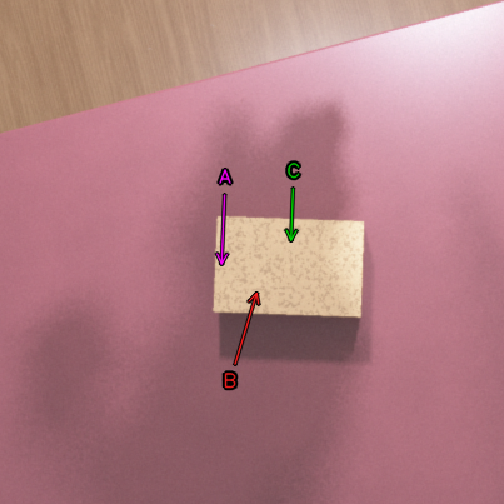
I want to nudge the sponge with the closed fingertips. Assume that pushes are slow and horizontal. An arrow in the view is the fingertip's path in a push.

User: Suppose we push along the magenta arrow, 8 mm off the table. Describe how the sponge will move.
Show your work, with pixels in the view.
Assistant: The push goes from (224, 194) to (221, 263).
In the view, it goes mostly down.
The center of mass is at (290, 267).
The push's line passes left of the center of mass.
Pushing down, left of the center of mass, turns it counterclockwise.
Answer: It slides, and turns counterclockwise by about 30° (seen from above).
